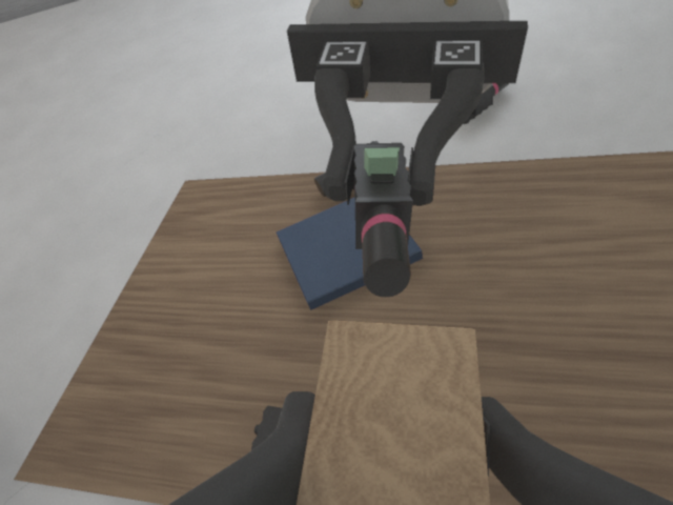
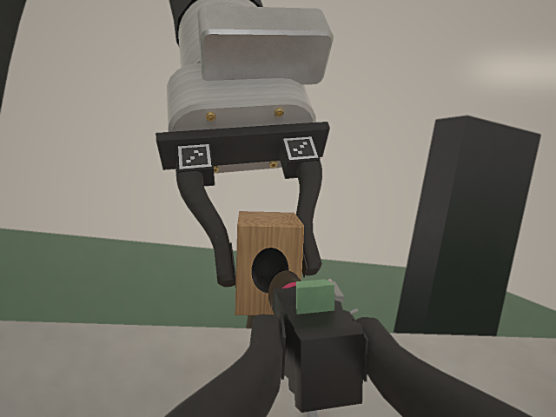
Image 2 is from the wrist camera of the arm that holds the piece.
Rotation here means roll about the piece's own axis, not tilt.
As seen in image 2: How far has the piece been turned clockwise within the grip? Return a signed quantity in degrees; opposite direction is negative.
-3
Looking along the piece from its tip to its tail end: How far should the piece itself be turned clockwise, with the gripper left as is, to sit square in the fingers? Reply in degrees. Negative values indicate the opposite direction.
-3
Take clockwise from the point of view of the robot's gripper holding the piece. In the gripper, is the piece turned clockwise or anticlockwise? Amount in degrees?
anticlockwise, 3°
